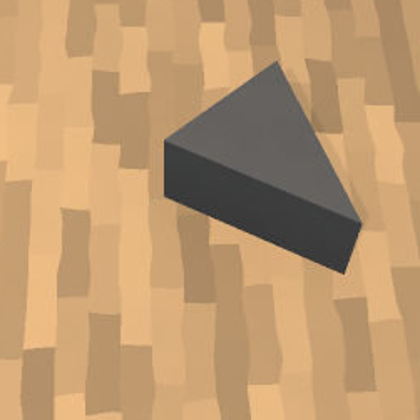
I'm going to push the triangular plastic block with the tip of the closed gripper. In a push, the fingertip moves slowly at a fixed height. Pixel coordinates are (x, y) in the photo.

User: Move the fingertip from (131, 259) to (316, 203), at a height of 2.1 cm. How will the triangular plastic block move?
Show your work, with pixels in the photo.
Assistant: In the photo, it goes mostly right.
The center of mass is at (261, 168). Projected to the push's height, it's at (264, 151).
The push's line passes below the center of mass.
Pushing right, below the center of mass, turns it counterclockwise.
Answer: It slides, and turns counterclockwise by about 35° (seen from above).
